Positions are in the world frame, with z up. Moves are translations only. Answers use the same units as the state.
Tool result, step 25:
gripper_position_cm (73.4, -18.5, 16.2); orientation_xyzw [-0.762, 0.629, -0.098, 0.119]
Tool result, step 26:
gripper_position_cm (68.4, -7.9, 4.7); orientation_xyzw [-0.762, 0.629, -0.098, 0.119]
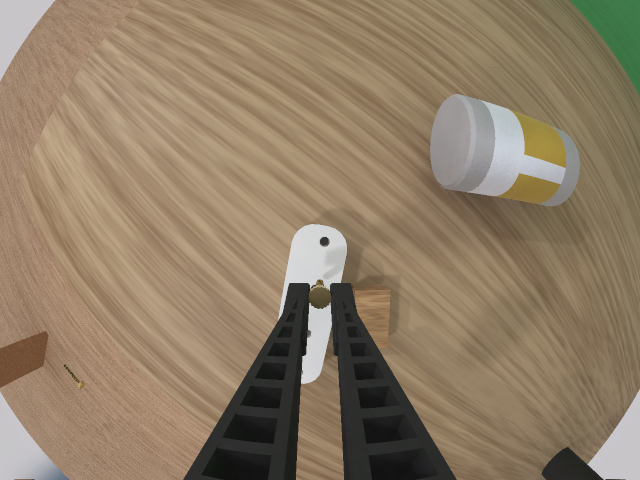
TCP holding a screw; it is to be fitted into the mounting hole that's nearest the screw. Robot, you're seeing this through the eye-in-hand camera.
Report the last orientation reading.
[-0.762, 0.629, -0.098, 0.119]
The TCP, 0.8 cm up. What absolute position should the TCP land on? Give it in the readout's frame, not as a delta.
(68.4, -7.9, 5.5)
